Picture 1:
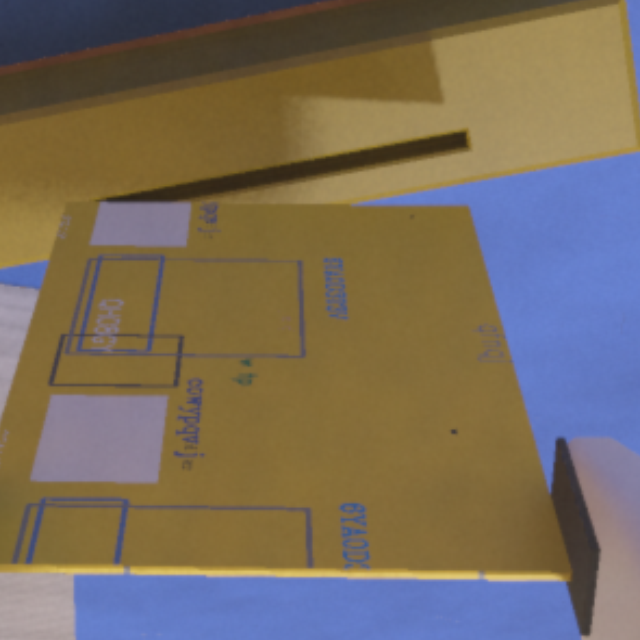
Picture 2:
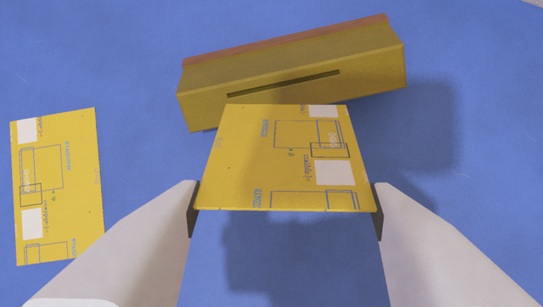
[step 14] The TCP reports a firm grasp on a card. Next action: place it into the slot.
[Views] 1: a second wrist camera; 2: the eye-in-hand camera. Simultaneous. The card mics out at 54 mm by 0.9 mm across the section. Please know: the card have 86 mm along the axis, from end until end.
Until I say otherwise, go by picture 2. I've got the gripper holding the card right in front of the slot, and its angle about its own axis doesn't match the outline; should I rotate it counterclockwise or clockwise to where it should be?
Rotate it 12° counterclockwise.
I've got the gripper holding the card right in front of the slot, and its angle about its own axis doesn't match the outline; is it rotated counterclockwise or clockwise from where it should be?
It's rotated 12° clockwise from where it should be.
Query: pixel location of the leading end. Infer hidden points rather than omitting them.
(285, 105)
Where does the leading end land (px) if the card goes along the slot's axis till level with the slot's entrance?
(283, 86)
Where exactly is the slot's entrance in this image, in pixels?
(282, 84)
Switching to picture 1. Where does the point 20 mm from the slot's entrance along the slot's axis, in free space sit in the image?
(269, 214)
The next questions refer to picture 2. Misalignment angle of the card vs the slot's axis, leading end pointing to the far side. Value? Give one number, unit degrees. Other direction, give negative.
6
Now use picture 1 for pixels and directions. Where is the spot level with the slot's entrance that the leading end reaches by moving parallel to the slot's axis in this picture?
(275, 166)
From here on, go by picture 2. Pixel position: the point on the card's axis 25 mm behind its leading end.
(285, 127)
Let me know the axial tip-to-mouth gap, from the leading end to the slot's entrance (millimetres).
20
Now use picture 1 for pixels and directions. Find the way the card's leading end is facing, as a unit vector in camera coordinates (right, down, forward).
[0.03, -0.45, 0.89]
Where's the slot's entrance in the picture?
(277, 175)
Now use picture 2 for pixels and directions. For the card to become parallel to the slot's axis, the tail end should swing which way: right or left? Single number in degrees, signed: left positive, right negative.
-3
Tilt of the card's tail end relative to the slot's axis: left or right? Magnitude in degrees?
3° left
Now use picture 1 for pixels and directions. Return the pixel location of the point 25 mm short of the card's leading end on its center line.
(266, 283)
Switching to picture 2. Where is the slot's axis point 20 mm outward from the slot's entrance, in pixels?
(285, 102)
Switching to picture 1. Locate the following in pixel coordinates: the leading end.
(267, 206)
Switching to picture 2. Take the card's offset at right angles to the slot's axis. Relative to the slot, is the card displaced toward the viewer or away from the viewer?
Away from the viewer
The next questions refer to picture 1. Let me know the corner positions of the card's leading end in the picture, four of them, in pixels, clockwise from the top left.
(77, 201), (458, 204), (458, 211), (77, 207)
